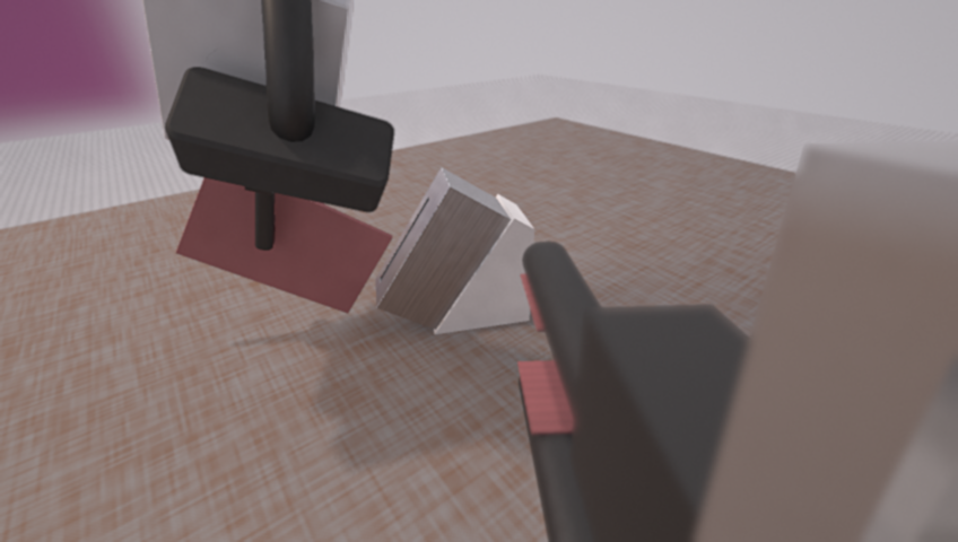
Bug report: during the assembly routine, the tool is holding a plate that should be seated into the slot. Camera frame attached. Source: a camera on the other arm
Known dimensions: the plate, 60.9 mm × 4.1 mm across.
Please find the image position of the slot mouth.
(403, 240)
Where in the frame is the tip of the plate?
(369, 275)
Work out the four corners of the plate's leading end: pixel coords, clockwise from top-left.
(392, 235), (392, 238), (348, 313), (348, 310)
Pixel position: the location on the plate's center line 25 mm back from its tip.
(330, 260)
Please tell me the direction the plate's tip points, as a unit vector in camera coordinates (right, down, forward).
[0.82, 0.37, 0.43]
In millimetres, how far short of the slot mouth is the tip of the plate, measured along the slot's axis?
7.6 mm
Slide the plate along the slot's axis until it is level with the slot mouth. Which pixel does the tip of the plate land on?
(381, 280)
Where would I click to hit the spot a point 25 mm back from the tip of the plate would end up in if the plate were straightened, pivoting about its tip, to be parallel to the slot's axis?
(330, 260)
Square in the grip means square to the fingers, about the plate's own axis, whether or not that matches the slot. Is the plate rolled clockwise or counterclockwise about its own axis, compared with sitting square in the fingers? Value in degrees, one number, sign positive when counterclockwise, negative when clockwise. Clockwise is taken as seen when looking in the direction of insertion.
14
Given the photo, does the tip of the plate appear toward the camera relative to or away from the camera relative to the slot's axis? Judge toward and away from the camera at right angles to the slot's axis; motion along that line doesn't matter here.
Away
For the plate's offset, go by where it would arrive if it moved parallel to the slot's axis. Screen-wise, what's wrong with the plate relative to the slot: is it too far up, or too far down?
It's too far down on the screen.
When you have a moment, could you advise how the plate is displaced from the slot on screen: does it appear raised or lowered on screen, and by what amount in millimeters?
Lowered, 27.8 mm
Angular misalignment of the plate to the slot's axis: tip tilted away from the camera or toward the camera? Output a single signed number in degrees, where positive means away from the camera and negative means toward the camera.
0
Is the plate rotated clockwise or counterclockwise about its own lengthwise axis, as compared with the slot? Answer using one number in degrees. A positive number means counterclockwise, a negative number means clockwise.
-1
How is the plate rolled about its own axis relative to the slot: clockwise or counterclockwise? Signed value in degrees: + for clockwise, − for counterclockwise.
1
